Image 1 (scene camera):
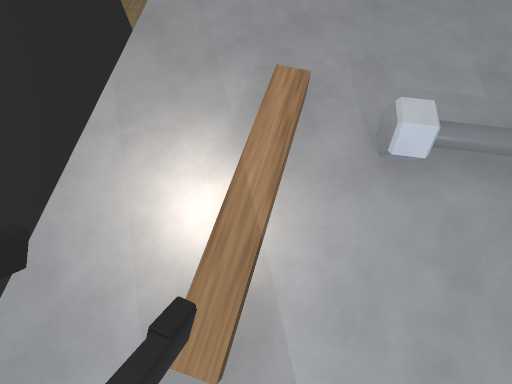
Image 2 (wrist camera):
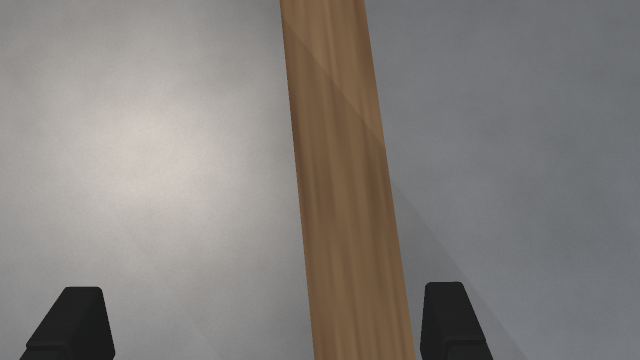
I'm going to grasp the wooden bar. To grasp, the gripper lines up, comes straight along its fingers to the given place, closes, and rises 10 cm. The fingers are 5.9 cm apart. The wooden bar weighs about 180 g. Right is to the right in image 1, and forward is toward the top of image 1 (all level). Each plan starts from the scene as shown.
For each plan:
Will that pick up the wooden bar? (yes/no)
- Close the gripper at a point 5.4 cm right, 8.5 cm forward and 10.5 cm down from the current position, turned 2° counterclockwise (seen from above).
yes
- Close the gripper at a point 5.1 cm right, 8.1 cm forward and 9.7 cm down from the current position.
yes
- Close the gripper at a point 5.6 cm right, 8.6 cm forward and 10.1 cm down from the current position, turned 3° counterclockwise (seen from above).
yes
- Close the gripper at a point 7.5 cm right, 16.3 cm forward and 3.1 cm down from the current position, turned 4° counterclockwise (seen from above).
no
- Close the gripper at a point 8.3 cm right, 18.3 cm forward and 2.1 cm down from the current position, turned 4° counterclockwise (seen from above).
no
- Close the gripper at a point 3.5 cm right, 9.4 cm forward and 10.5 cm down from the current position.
no
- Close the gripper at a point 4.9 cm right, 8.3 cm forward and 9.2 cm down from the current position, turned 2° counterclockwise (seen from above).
yes
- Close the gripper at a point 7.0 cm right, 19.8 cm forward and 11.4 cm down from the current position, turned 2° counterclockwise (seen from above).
no
